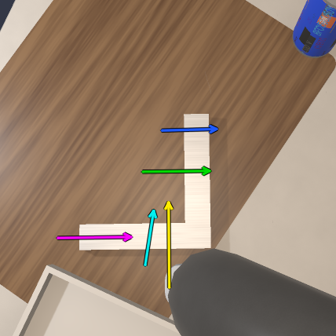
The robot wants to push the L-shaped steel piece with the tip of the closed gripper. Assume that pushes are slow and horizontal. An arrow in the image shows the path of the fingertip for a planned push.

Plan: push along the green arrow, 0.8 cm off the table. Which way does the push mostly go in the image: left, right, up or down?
right

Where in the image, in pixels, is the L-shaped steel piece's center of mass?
(169, 205)

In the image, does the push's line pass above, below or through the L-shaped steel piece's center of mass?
Above it

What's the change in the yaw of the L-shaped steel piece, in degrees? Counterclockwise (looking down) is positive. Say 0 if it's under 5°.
-18
